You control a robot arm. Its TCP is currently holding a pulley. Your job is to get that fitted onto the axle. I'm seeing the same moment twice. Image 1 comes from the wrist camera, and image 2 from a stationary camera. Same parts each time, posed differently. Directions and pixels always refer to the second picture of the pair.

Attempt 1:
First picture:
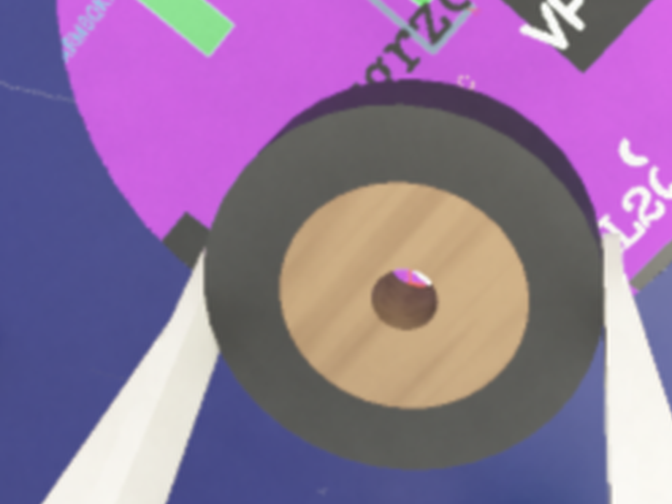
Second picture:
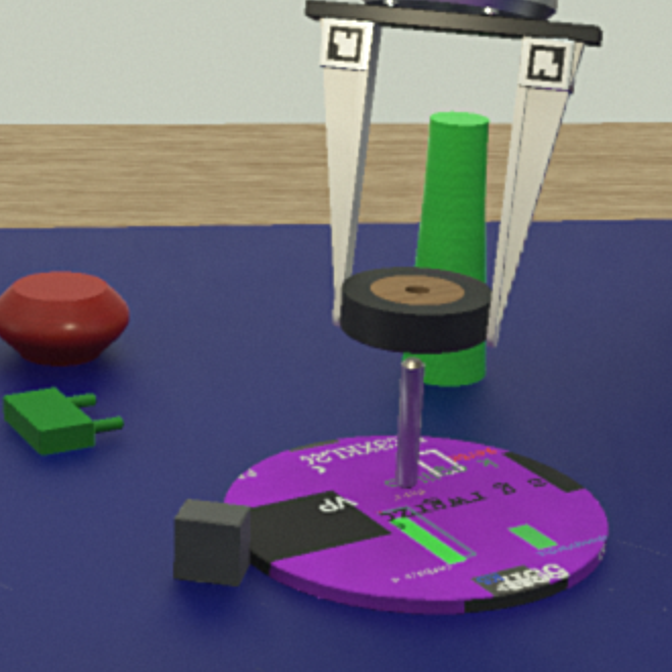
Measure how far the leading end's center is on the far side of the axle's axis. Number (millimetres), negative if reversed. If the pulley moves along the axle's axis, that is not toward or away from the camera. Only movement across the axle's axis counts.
0.0

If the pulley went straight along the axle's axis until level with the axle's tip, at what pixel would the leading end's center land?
(413, 359)

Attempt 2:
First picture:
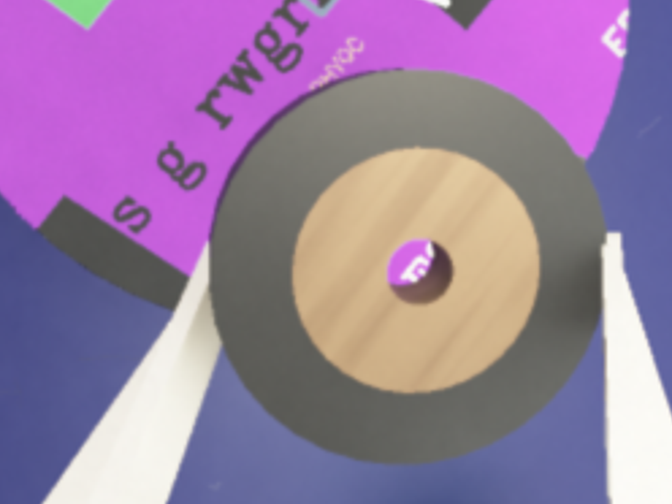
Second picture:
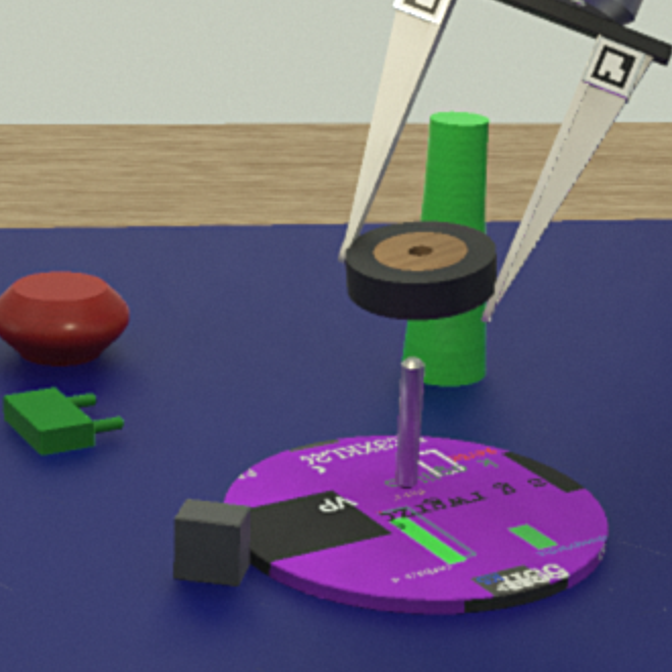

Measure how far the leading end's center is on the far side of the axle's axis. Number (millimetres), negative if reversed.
9.3

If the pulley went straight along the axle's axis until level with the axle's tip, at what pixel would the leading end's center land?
(418, 350)

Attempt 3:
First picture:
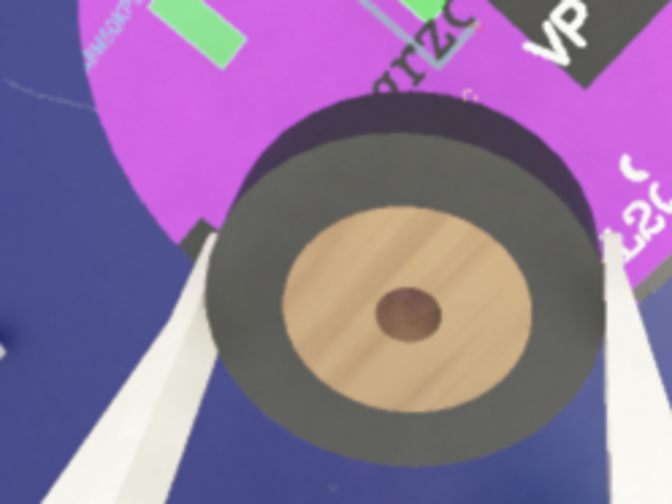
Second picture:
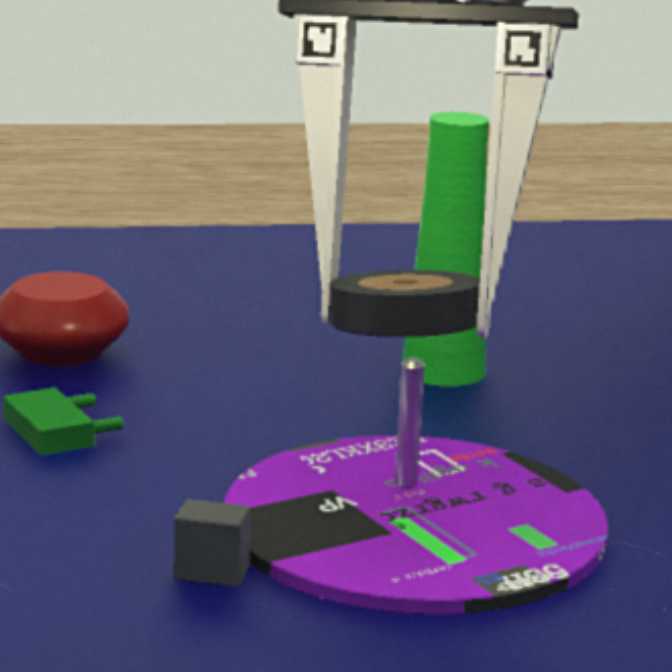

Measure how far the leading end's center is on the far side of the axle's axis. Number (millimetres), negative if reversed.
-3.6

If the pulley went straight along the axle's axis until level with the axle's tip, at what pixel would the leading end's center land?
(403, 362)

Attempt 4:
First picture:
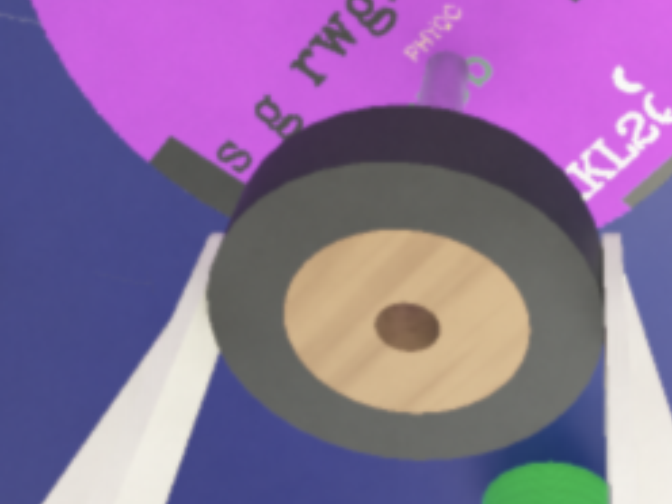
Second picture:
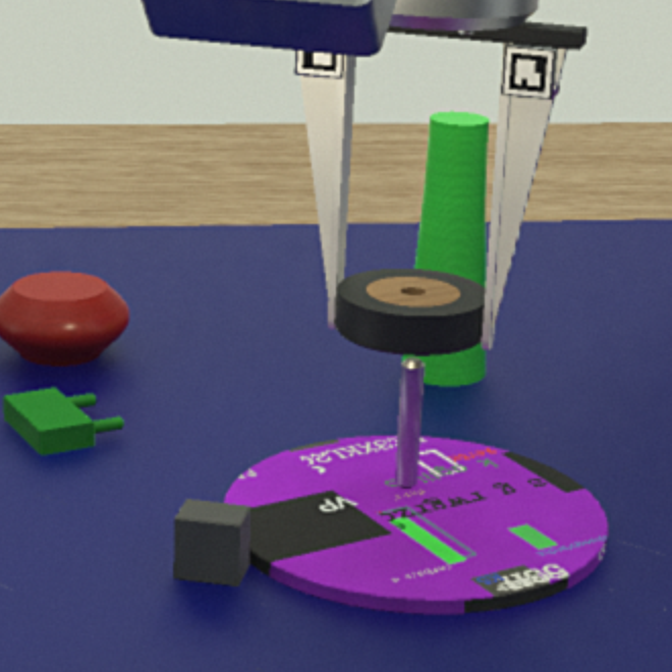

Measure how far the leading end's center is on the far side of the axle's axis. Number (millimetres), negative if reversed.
0.2

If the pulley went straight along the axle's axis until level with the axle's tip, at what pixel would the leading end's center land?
(409, 359)

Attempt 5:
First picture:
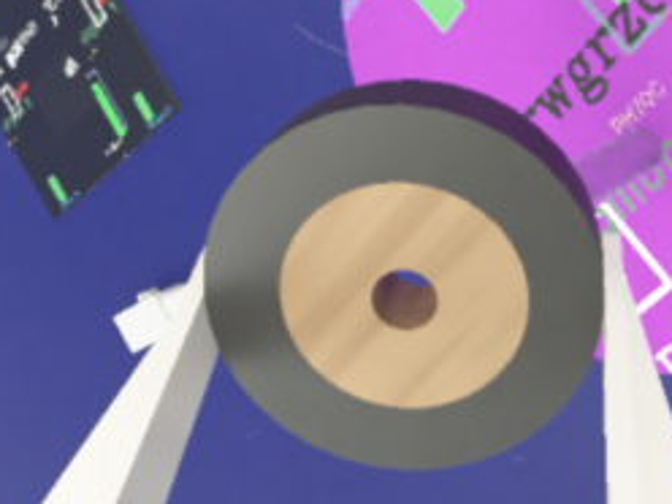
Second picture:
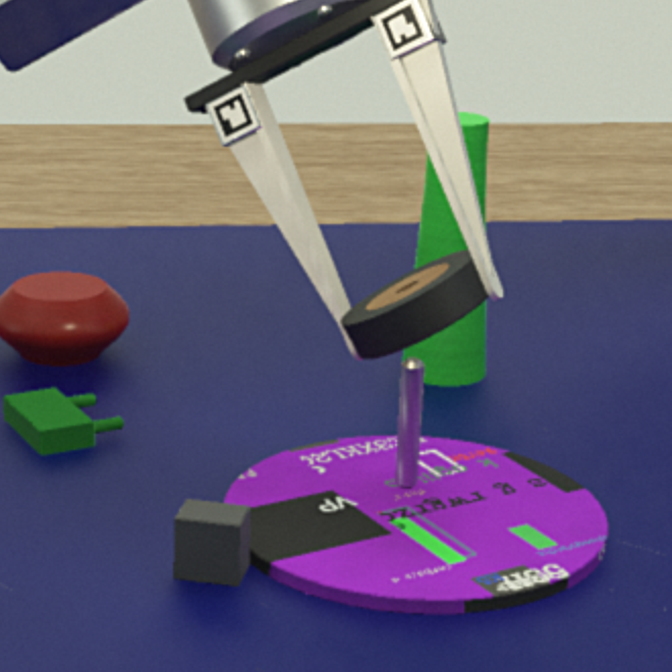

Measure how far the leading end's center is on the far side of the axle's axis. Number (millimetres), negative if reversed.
-0.7

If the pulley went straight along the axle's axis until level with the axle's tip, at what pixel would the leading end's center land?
(424, 361)

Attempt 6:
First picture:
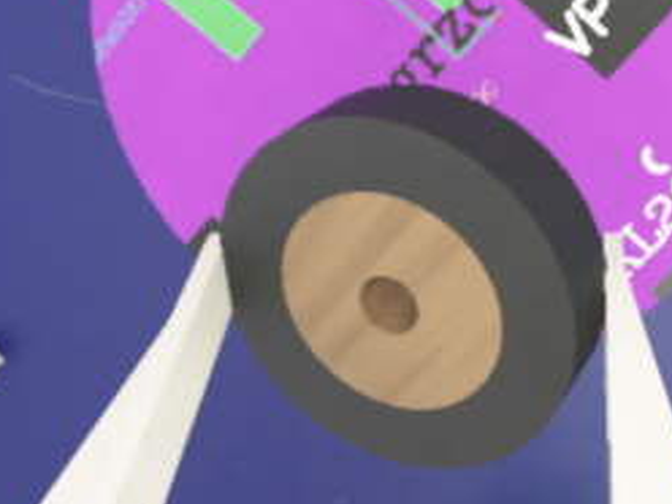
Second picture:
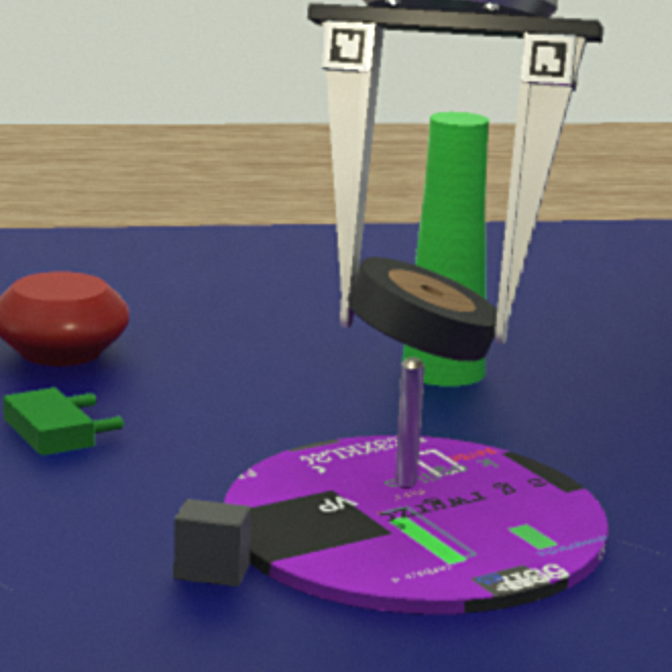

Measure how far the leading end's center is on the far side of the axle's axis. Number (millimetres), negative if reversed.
1.2

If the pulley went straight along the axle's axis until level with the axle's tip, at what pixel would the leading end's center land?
(414, 358)
